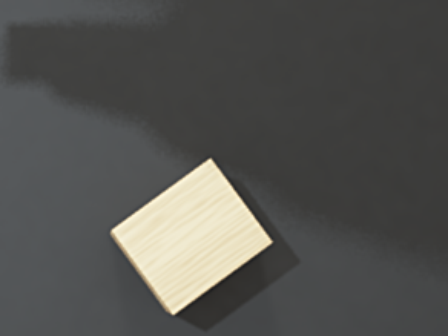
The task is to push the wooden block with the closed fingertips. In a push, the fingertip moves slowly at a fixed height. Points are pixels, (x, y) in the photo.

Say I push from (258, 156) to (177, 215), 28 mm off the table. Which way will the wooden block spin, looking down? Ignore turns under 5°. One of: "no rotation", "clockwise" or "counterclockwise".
counterclockwise
